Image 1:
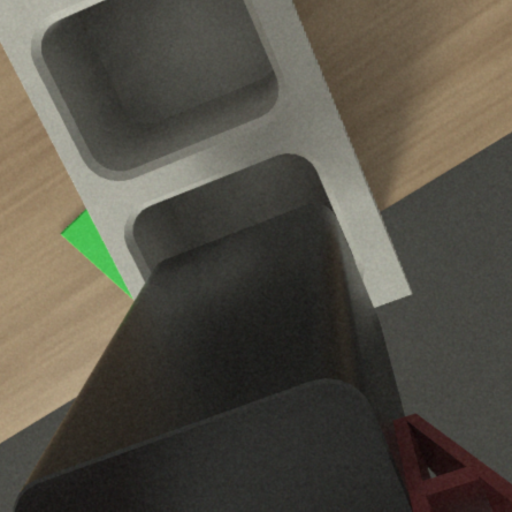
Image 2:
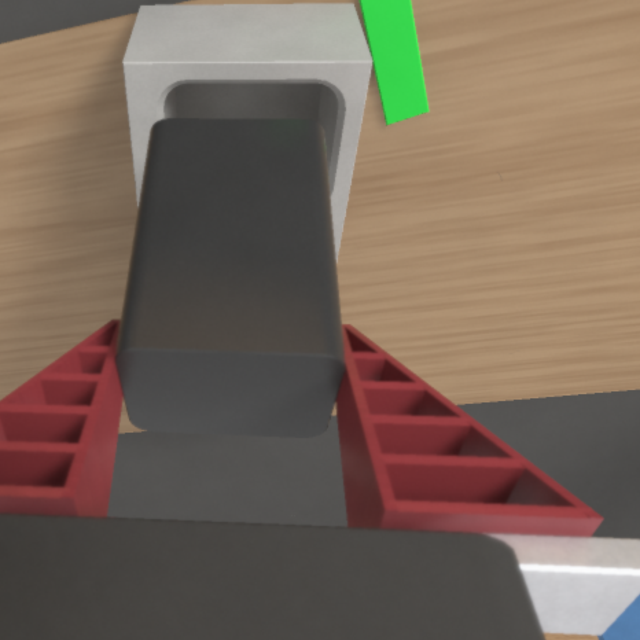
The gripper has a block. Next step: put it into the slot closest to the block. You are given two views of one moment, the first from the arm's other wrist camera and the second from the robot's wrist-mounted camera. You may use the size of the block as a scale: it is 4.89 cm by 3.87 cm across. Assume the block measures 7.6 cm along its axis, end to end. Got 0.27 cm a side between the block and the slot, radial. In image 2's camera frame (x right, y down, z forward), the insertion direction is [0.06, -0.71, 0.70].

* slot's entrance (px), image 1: (244, 253)
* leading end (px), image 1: (264, 304)
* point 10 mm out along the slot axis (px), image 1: (243, 272)
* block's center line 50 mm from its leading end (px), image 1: (248, 436)
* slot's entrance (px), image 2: (248, 151)
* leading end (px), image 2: (235, 172)
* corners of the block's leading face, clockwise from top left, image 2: (148, 117), (327, 118), (310, 220), (158, 217)
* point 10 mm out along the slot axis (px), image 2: (248, 168)
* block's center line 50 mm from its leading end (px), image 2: (230, 306)
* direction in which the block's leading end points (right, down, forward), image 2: [0.07, -0.82, 0.57]
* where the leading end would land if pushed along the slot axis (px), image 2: (236, 138)
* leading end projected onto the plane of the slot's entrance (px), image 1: (264, 262)
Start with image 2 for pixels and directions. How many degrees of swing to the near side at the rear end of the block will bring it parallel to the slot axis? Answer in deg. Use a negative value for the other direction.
9
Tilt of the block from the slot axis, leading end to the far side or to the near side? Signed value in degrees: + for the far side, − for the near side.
-9
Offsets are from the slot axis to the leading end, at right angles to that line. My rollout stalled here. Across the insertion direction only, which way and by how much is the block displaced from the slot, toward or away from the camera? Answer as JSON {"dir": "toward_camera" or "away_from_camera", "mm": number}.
{"dir": "toward_camera", "mm": 4.7}
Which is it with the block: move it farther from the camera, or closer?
Move it farther from the camera, 4.7 mm.
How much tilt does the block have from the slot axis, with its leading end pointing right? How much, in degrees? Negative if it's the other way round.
1
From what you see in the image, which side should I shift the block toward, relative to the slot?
The right
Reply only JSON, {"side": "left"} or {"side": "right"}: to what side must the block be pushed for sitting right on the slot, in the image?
{"side": "right"}
